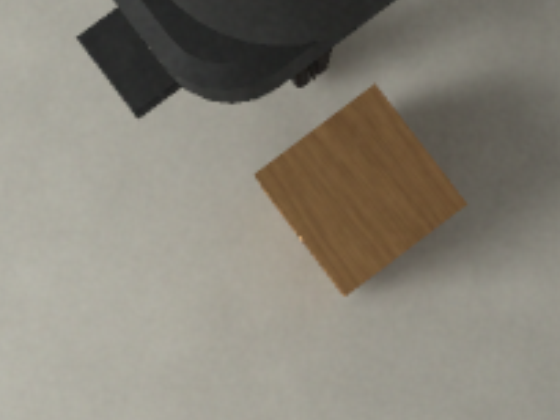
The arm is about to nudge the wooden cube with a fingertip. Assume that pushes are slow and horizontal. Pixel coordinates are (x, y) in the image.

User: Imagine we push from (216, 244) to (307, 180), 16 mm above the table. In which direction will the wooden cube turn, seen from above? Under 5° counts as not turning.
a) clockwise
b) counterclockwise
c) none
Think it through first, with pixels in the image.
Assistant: In the image, it goes mostly right.
The center of mass is at (358, 196).
The push's line passes above the center of mass.
Pushing right, above the center of mass, turns it clockwise.
Answer: a
